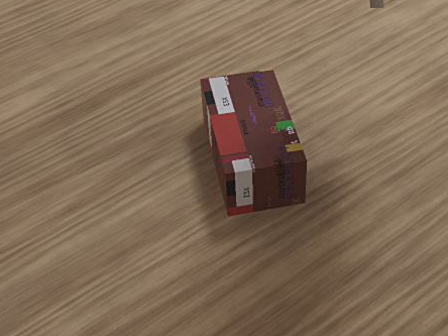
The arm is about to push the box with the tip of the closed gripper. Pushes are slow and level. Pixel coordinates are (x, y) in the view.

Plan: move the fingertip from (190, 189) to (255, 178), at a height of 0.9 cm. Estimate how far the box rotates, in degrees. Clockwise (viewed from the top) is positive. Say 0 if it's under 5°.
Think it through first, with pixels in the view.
In the view, it goes mostly right.
The center of mass is at (251, 139). Projected to the push's height, it's at (251, 152).
The push's line passes below the center of mass.
Pushing right, below the center of mass, turns it counterclockwise.
Answer: -19
